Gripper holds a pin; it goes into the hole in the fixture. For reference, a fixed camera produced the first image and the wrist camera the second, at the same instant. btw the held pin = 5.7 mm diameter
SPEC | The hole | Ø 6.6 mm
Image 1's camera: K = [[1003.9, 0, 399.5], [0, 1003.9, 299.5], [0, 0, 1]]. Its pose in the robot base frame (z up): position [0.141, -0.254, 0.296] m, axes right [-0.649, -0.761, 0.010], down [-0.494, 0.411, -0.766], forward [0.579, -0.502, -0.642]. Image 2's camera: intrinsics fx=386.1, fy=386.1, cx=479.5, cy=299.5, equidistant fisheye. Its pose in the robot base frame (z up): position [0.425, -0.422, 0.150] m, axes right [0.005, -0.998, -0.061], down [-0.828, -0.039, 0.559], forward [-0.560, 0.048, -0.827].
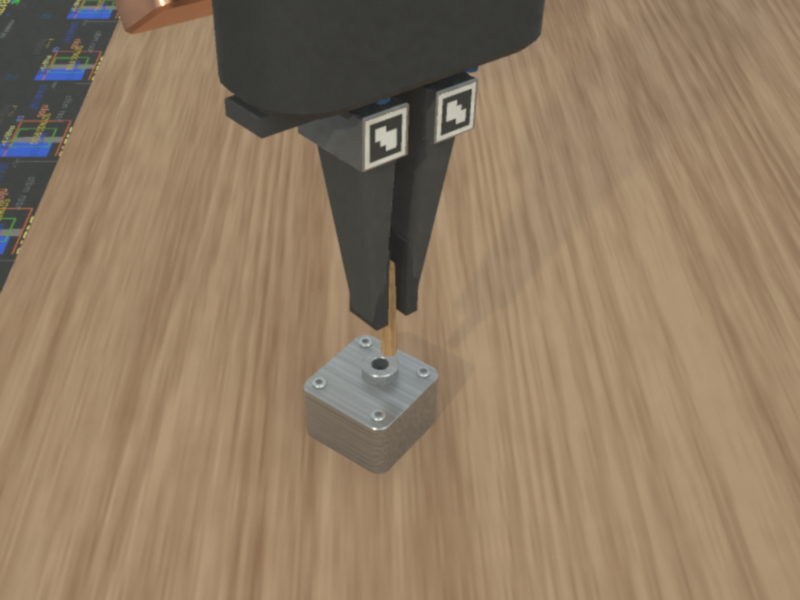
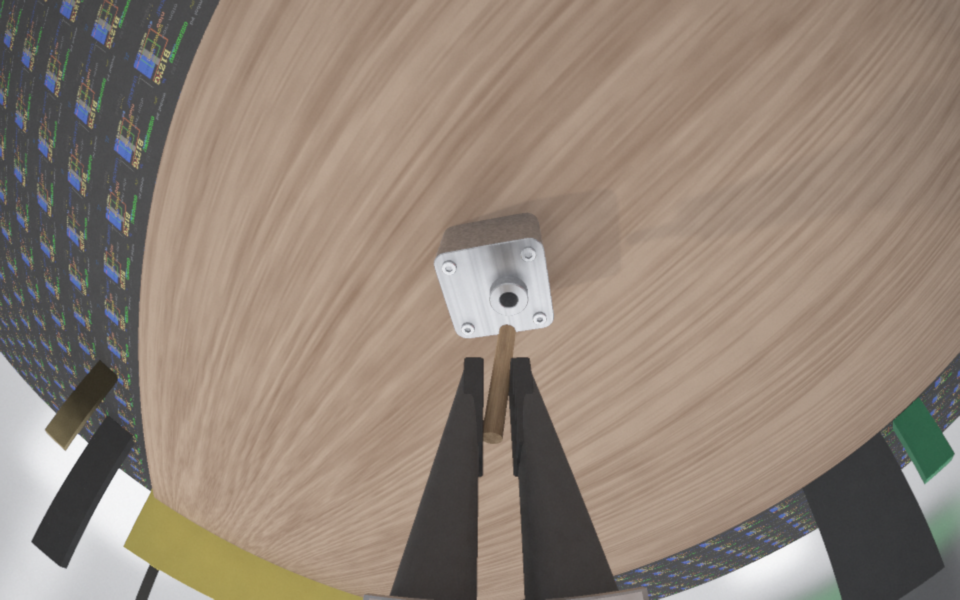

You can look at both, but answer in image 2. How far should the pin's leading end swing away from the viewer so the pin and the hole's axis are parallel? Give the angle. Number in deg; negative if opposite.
+3
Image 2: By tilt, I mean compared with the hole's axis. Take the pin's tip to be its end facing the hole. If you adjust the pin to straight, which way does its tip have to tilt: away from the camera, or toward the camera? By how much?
Away from the camera, 3 degrees
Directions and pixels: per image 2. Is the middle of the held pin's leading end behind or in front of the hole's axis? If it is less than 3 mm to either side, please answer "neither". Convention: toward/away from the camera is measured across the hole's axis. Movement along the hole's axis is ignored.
behind
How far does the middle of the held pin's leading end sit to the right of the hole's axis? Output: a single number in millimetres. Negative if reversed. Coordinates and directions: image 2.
-0.4
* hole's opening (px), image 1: [380, 363]
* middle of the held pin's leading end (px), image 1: [389, 350]
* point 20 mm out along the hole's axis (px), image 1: [379, 322]
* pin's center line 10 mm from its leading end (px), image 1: [388, 332]
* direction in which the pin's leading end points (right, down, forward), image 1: [0.02, 0.70, 0.72]
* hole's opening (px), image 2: [508, 300]
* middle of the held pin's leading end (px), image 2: [507, 330]
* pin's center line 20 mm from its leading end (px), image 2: [501, 374]
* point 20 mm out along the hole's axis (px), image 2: [508, 336]
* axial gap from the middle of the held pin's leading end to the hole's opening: 10.3 mm
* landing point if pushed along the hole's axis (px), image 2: [507, 312]
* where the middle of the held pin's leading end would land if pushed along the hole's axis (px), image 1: [388, 371]
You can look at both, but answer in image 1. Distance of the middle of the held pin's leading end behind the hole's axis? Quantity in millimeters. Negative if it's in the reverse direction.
-4.2
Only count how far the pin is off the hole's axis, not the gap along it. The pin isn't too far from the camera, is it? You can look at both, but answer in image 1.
No, it isn't.
